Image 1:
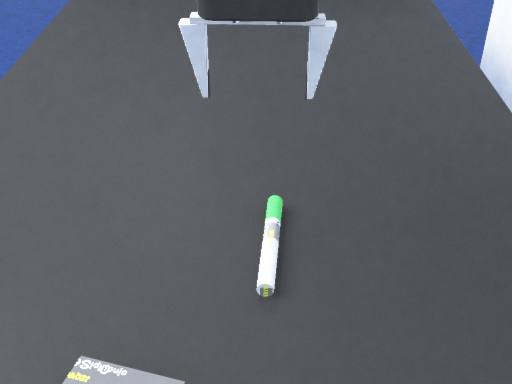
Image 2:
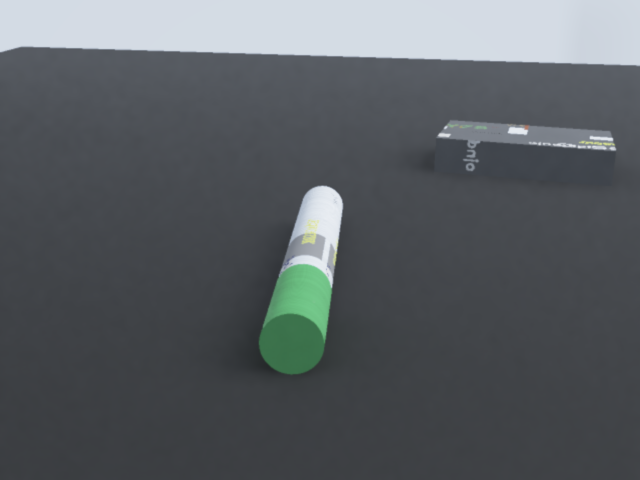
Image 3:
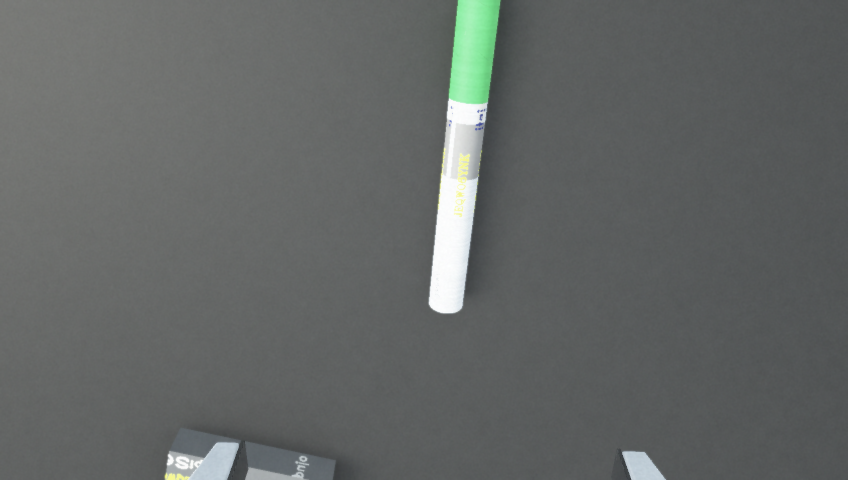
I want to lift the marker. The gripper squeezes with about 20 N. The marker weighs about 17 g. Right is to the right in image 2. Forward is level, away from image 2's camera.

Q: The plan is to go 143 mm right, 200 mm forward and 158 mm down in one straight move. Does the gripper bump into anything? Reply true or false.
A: true
